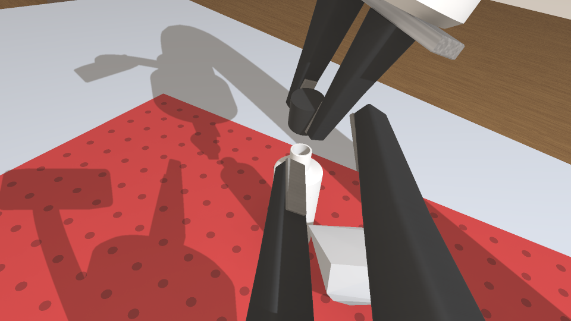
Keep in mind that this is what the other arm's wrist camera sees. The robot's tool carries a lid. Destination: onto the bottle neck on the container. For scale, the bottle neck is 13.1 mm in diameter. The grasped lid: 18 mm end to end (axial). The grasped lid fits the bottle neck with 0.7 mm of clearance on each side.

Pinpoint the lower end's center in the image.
x=303, y=124
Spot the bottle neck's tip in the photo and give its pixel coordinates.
x=301, y=149
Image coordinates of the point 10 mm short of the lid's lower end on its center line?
x=306, y=110
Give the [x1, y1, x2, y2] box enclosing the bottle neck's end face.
[290, 143, 312, 156]
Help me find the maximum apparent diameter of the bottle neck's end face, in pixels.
22
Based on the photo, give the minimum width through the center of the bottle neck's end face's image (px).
13
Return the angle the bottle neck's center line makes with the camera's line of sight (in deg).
53.4
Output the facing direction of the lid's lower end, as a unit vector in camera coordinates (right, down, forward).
[-0.09, 0.63, 0.77]
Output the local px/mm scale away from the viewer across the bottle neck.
1.0
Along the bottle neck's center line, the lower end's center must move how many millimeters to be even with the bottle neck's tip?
22 mm
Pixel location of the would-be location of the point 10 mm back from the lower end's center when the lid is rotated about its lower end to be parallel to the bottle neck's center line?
x=306, y=108
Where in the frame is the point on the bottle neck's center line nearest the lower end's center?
x=305, y=117
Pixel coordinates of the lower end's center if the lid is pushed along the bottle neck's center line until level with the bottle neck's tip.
x=299, y=156
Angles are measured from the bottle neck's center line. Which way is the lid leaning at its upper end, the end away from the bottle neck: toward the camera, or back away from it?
Toward the camera
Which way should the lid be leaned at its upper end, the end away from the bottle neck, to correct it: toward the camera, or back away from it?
Back away from it
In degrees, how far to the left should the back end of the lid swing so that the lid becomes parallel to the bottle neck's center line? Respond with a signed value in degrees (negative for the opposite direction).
1.7
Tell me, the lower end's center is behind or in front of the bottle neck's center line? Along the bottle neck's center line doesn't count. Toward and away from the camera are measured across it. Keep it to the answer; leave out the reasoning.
In front
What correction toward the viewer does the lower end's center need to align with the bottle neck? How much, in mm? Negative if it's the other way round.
-7
